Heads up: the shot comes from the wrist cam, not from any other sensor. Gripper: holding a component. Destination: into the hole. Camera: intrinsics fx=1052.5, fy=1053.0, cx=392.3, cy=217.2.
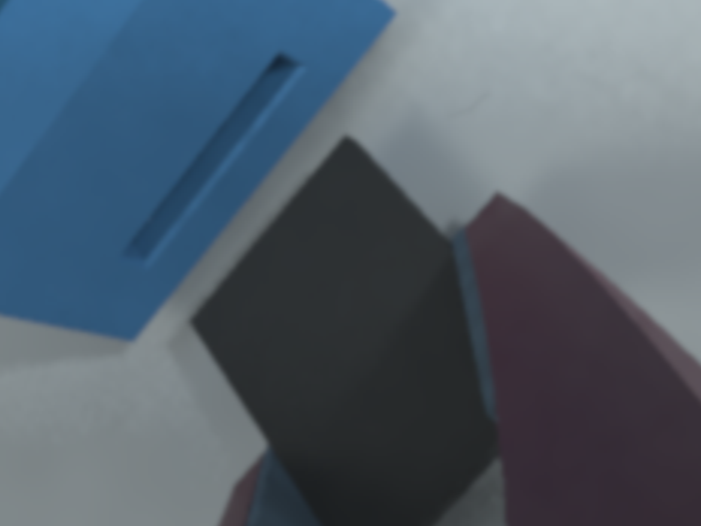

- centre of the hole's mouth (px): (210, 164)
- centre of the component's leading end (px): (271, 231)
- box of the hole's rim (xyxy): [122, 56, 301, 265]
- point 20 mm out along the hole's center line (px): (315, 305)
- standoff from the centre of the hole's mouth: 7 mm
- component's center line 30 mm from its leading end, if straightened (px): (450, 468)
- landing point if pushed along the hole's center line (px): (239, 188)
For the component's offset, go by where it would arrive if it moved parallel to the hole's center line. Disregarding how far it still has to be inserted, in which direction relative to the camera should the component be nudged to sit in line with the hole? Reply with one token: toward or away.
toward
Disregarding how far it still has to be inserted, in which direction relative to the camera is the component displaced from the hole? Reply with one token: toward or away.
away
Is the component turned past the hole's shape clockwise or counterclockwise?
clockwise
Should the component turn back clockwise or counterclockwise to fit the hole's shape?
counterclockwise
